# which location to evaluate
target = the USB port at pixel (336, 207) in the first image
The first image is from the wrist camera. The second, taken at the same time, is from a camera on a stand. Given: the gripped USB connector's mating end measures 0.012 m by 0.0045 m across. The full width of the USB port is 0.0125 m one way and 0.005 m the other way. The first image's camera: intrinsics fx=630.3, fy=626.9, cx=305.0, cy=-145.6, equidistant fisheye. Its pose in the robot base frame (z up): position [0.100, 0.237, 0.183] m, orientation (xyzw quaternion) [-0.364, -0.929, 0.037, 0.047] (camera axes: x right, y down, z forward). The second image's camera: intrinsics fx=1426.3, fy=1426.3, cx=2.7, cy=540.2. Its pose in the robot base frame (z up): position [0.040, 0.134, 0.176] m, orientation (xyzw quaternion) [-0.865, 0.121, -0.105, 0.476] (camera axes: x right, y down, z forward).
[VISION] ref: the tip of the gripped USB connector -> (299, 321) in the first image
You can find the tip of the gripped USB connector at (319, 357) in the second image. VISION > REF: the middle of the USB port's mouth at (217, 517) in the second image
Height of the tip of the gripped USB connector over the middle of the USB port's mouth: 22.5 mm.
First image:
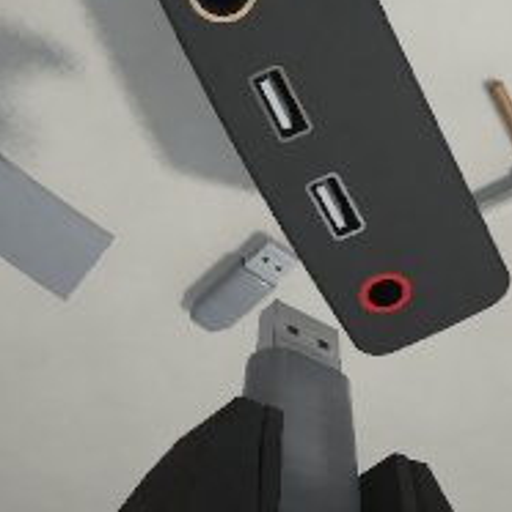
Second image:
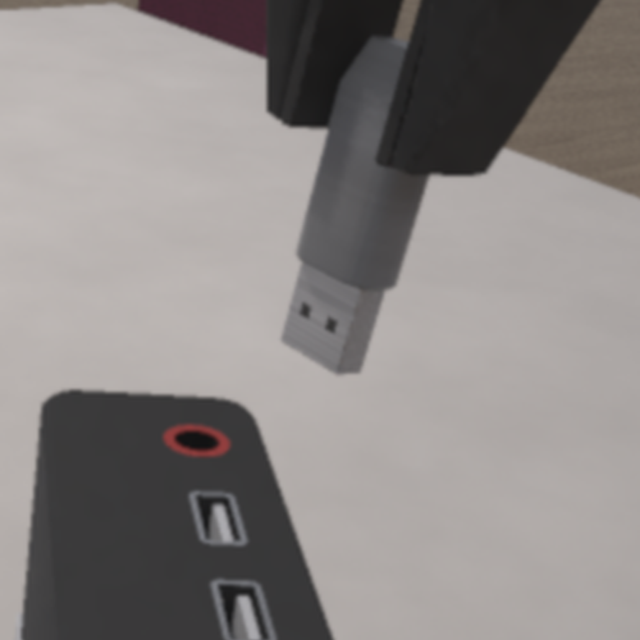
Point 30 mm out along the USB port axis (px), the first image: (358, 295)
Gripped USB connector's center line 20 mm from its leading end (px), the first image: (298, 414)
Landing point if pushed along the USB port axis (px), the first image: (293, 254)
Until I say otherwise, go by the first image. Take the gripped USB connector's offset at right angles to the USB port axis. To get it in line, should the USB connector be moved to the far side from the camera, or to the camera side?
To the camera side, 8.9 mm.
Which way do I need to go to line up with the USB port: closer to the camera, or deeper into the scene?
Closer to the camera.
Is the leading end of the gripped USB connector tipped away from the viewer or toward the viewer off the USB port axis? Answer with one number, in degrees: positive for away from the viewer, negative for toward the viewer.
-5
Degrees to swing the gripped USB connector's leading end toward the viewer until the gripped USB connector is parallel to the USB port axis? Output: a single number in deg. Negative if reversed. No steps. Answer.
-5
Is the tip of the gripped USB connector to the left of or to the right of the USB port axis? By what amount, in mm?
Left, 9.1 mm
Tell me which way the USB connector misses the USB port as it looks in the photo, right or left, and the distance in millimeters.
Left, 9.1 millimeters
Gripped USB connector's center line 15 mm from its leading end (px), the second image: (350, 249)
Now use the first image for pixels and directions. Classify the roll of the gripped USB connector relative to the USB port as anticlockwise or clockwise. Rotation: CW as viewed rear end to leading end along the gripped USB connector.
Anticlockwise
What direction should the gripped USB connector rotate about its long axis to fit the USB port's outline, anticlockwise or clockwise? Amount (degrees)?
Clockwise, 28°
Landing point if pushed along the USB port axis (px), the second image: (290, 501)
